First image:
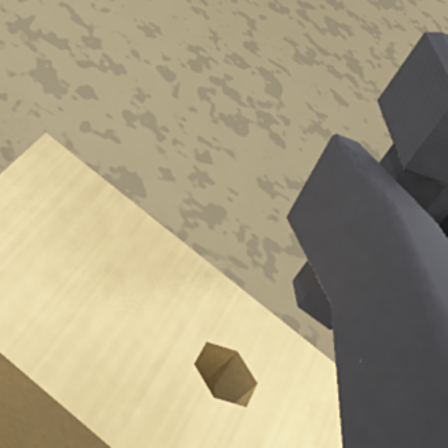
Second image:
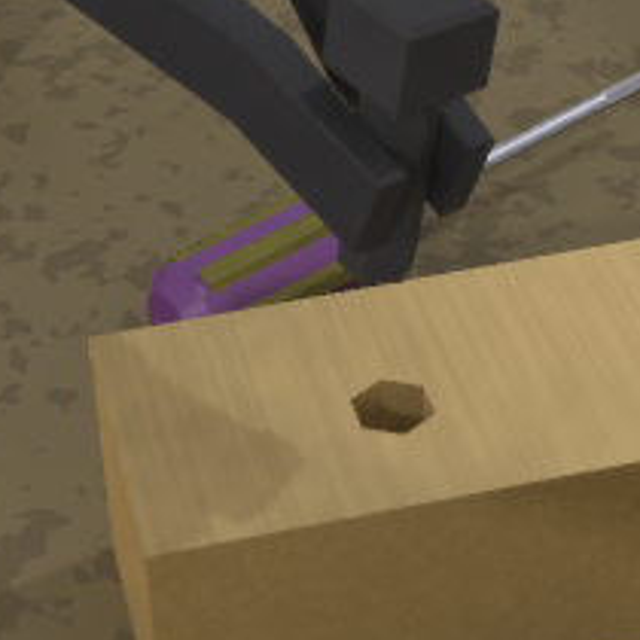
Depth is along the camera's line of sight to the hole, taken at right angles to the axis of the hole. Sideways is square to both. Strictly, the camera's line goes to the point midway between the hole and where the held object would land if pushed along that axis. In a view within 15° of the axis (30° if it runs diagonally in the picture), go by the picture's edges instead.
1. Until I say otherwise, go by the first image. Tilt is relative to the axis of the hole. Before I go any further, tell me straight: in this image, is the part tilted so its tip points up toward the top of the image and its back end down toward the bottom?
No
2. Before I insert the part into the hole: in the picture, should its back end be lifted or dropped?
Dropped
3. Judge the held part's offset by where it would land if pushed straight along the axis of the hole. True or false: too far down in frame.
True
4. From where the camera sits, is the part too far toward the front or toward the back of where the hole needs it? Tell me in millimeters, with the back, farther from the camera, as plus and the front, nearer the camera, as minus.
-0.8 mm
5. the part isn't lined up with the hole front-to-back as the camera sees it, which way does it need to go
back, away from the camera
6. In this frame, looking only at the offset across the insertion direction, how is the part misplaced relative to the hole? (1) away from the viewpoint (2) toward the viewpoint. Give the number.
2
